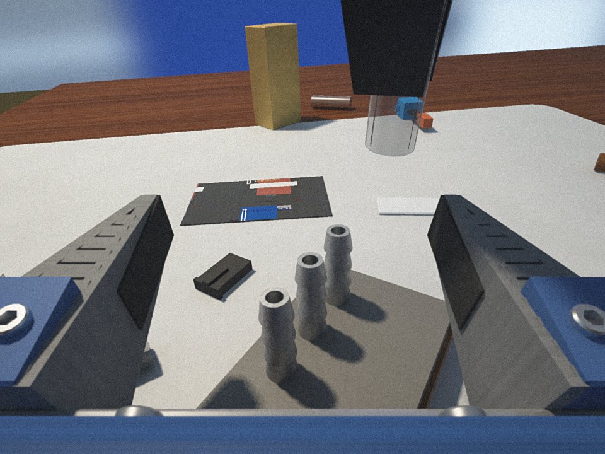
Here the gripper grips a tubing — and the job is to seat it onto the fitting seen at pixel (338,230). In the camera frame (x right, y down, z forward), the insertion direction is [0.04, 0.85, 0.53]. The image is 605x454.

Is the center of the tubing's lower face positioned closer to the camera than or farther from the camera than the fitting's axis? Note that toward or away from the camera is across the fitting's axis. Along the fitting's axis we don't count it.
closer
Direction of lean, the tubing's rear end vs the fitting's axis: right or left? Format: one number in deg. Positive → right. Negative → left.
4
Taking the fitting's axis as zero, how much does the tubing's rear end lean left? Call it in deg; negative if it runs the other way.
-4
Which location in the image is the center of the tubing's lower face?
(389, 146)
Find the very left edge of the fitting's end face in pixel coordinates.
(326, 229)
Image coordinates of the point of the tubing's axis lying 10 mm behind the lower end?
(395, 107)
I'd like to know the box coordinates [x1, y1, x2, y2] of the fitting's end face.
[326, 224, 350, 236]
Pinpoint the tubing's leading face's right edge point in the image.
(414, 148)
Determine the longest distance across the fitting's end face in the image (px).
23
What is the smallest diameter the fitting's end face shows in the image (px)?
12
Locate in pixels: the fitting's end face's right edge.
(350, 231)
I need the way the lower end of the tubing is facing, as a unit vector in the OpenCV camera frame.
[-0.01, 0.80, 0.60]
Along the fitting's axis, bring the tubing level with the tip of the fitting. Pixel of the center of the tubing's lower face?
(381, 239)
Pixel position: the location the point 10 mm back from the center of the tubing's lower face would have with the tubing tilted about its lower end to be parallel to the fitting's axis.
(392, 106)
